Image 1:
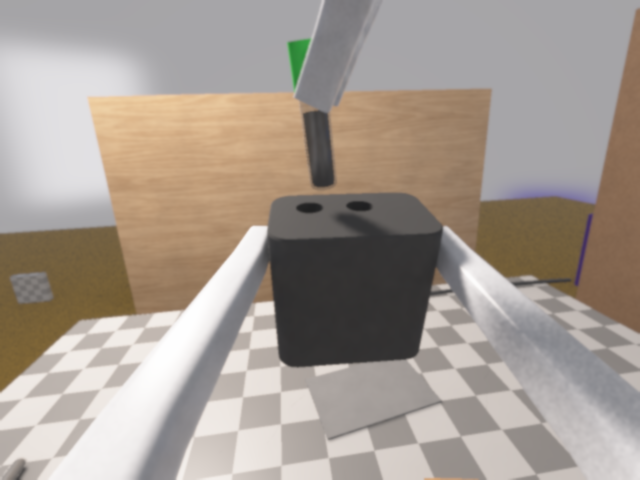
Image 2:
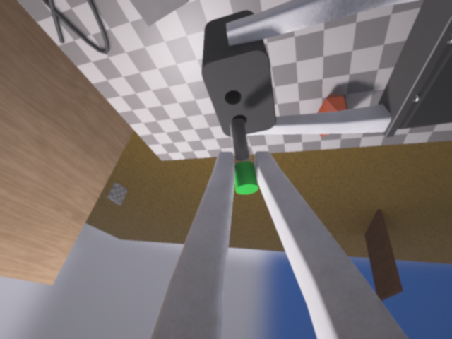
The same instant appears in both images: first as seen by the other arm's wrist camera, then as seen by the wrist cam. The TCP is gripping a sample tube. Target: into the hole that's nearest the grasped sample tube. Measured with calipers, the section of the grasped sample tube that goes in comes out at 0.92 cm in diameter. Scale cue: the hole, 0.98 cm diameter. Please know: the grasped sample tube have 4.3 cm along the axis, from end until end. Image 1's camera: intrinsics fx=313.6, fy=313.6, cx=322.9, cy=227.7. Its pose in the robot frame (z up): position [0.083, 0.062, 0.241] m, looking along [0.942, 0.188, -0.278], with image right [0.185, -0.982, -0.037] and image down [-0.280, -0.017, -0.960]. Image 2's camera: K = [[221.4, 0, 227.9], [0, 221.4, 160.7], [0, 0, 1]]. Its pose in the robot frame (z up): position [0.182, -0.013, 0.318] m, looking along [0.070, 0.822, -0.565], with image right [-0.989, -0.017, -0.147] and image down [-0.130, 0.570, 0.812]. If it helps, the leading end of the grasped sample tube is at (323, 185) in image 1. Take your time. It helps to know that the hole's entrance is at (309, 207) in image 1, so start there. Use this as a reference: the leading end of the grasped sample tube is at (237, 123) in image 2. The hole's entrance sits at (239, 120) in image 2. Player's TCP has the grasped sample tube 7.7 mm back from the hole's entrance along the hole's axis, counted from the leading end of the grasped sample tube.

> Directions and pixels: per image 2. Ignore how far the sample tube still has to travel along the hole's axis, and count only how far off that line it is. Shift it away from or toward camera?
Away
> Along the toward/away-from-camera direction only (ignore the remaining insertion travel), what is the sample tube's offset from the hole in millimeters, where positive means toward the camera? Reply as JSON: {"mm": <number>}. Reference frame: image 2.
{"mm": 5.0}
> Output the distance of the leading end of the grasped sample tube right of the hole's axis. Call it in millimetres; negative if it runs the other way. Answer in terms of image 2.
-1.5
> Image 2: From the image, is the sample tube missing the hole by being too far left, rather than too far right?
Yes
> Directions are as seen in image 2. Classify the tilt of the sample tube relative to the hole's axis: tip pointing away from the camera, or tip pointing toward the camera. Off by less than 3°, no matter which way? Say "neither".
Toward
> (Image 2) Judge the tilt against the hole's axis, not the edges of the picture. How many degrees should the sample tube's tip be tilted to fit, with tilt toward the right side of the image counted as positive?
2°
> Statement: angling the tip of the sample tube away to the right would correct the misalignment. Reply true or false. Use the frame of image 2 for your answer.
true
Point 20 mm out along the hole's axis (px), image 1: (308, 150)
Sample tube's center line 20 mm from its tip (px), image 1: (316, 126)
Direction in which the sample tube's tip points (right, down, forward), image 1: [0.11, 0.87, 0.48]
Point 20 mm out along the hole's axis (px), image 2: (242, 143)
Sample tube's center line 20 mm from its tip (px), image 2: (241, 150)
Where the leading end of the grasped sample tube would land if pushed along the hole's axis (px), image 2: (236, 114)
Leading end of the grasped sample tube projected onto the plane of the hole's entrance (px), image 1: (323, 206)
